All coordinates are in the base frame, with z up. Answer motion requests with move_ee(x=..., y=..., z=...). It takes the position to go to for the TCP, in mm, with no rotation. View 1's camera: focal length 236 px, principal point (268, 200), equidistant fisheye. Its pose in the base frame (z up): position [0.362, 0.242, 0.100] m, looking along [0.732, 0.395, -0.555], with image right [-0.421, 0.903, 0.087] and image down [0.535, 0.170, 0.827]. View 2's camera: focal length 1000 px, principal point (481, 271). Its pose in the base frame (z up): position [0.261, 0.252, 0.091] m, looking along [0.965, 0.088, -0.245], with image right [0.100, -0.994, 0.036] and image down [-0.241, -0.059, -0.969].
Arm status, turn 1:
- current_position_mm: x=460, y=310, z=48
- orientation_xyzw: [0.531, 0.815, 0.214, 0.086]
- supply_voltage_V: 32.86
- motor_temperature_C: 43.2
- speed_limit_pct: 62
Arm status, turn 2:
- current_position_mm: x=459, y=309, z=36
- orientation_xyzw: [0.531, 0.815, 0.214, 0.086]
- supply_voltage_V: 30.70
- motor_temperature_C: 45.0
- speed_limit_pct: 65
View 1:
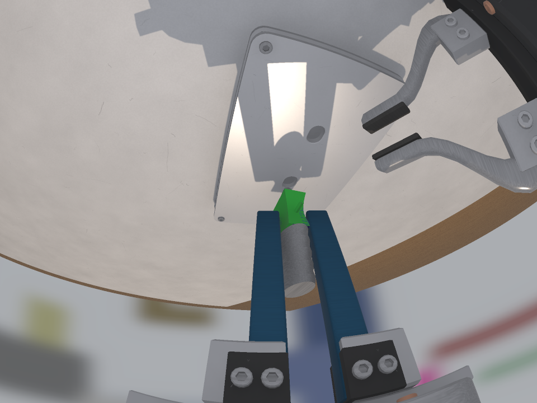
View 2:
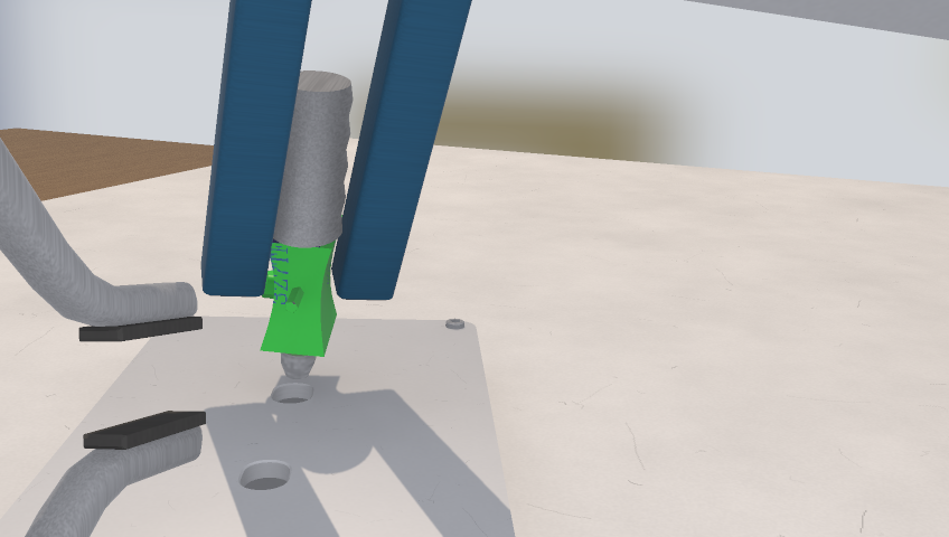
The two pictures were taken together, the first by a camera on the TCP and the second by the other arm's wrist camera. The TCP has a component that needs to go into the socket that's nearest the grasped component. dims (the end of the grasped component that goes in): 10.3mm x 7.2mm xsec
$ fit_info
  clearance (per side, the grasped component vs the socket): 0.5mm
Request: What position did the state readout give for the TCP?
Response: x=459, y=309, z=36
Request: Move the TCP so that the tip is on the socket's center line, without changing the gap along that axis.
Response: move_ee(x=454, y=309, z=36)
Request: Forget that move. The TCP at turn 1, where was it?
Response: x=460, y=310, z=48
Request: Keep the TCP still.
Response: move_ee(x=459, y=309, z=36)
